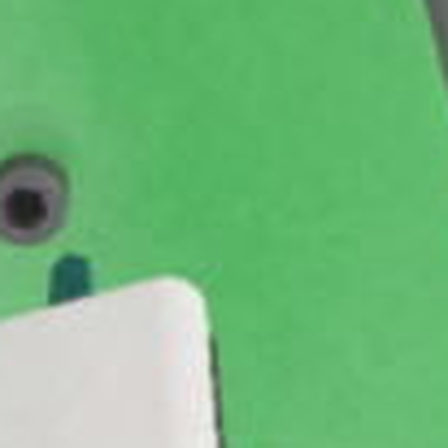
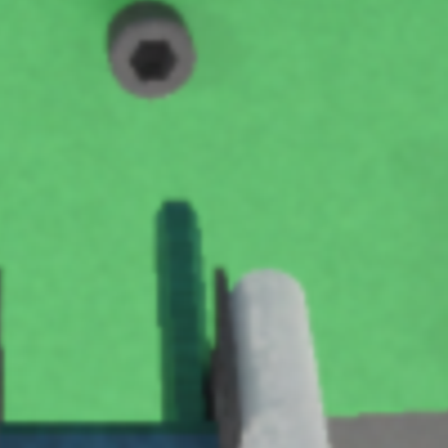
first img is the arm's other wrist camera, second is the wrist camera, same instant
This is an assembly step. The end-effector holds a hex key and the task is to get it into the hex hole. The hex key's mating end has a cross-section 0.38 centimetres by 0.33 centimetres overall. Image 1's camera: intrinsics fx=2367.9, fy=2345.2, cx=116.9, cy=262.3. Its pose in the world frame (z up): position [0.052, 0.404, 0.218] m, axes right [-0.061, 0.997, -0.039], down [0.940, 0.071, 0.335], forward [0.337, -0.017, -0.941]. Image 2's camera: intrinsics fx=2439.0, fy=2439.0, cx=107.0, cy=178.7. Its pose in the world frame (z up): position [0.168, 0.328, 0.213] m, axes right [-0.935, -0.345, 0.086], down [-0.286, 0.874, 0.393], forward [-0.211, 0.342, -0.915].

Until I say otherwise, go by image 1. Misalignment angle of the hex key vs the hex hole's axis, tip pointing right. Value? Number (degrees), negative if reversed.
-3

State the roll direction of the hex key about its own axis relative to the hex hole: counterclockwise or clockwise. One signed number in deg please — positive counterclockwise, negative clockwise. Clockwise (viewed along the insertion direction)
0

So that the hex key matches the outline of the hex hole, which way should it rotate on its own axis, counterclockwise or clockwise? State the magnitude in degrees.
0°

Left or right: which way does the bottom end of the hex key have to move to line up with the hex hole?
Left

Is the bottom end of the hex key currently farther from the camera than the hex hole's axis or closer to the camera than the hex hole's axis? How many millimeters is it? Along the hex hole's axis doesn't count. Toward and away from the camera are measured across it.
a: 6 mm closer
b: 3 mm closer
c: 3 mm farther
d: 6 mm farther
b

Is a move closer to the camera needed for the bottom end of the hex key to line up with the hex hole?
No

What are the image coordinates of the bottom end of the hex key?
(72, 270)

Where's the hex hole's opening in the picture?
(25, 208)

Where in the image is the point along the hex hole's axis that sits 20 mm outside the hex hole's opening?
(7, 282)

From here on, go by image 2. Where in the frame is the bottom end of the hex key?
(176, 215)

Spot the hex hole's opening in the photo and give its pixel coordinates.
(153, 60)

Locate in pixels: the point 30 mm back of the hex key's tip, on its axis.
(187, 394)

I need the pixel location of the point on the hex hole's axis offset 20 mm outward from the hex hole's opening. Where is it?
(179, 146)

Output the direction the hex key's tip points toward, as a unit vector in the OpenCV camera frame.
[0.00, -0.41, 0.91]

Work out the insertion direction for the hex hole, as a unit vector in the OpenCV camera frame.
[-0.09, -0.39, 0.92]

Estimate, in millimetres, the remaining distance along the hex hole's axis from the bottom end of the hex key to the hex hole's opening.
21 mm

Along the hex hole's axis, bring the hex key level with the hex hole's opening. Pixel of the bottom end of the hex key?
(150, 121)

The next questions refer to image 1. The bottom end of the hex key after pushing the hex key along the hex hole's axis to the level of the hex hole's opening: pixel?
(85, 194)

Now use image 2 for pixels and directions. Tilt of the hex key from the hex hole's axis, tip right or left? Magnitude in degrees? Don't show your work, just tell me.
Right, 5°

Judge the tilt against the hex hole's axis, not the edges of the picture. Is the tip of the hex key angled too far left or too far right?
Too far right
